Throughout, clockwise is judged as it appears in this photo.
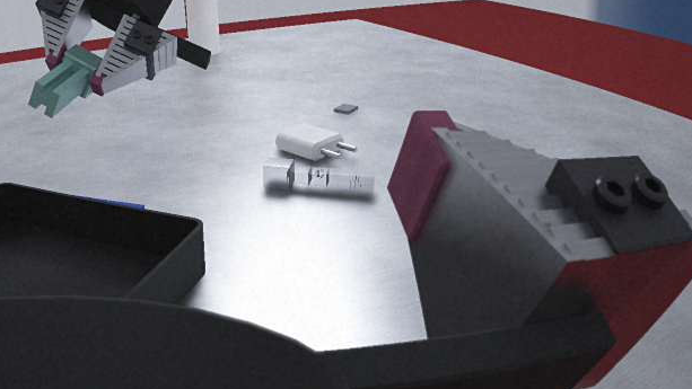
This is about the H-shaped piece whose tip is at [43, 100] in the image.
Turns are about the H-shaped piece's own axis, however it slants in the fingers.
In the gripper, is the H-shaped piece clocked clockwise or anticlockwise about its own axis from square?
clockwise
